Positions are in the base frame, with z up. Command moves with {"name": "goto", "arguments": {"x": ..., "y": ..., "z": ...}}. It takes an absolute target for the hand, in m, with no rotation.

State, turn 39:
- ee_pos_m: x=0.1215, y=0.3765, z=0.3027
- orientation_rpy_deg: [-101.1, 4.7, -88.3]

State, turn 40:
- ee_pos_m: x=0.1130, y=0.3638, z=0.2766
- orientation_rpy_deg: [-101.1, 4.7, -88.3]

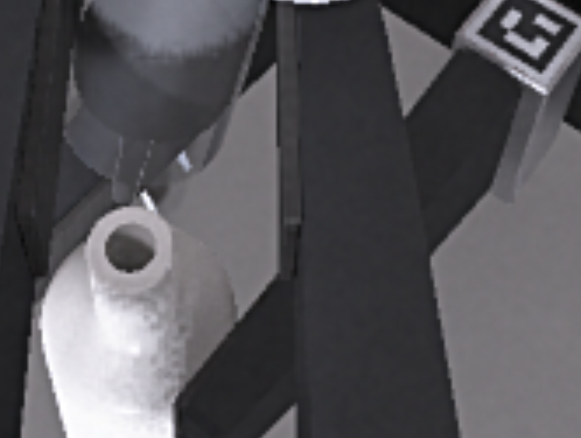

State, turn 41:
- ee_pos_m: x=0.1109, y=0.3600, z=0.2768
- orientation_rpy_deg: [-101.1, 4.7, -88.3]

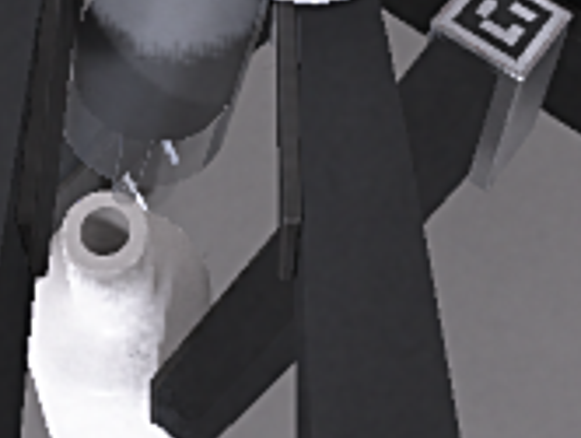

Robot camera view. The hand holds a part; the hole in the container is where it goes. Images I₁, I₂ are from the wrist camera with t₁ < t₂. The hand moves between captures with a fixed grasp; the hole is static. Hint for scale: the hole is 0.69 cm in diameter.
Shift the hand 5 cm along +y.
{"name": "goto", "arguments": {"x": 0.1109, "y": 0.4100, "z": 0.2768}}
